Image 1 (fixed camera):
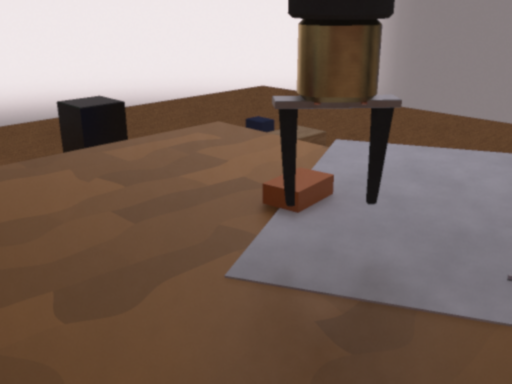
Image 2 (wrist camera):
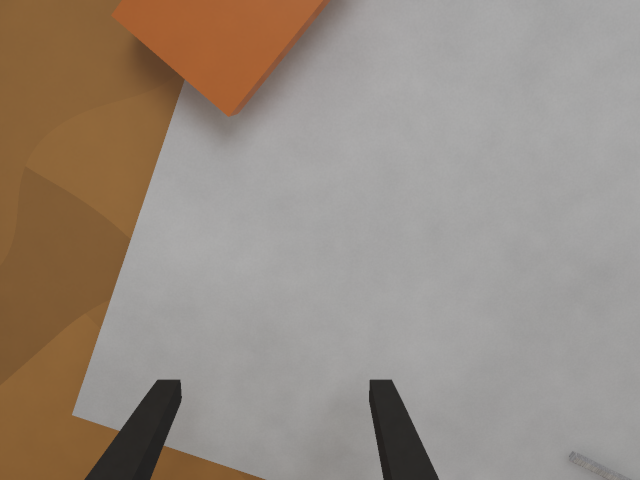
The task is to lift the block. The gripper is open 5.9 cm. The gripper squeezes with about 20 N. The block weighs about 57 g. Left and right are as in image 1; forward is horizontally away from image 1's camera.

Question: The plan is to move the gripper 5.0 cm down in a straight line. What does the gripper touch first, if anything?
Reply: The table
